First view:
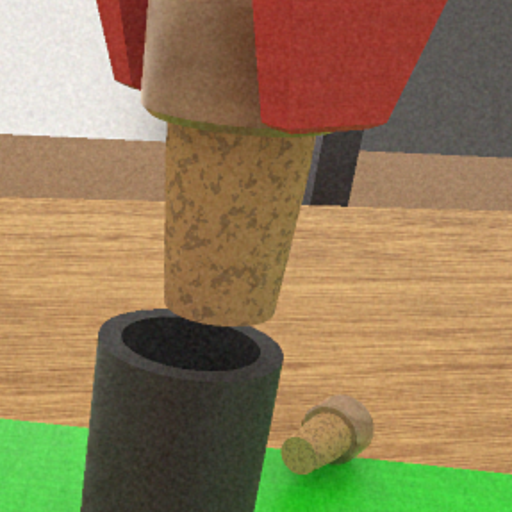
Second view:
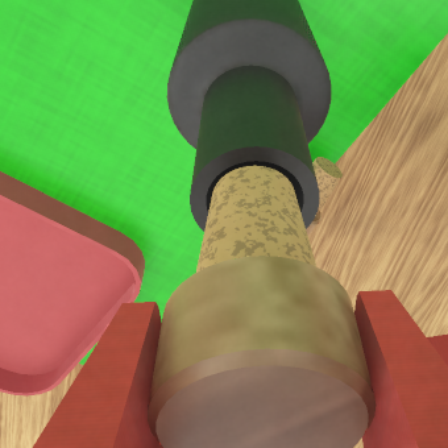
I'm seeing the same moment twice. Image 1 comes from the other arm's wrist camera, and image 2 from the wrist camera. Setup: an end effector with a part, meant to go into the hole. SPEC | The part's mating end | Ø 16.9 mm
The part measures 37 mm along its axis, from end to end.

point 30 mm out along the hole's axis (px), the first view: (226, 95)
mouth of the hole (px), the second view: (255, 202)

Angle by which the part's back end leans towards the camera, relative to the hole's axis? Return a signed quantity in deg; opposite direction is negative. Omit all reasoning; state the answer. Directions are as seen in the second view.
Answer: -2.1
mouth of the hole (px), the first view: (190, 342)
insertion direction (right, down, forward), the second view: [-0.05, -0.49, 0.87]
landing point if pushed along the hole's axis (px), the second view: (253, 184)

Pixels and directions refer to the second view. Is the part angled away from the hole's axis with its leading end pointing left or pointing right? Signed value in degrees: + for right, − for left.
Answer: 0.2
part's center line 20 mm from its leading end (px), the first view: (238, 145)
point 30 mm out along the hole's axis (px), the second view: (262, 350)
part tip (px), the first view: (219, 305)
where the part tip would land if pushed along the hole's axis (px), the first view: (214, 337)
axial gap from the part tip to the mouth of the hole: 4.4 mm
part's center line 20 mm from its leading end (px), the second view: (257, 297)
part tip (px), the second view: (253, 199)

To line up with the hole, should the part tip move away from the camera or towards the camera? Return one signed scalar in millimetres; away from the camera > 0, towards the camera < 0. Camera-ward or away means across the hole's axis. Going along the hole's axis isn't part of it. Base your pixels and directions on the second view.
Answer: 4.0

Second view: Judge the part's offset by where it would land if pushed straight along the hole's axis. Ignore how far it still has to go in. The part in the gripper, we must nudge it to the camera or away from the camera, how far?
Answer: Away from the camera, 4.0 mm.

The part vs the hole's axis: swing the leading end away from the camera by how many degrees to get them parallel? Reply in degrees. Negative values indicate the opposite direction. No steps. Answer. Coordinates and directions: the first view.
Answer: -1.2
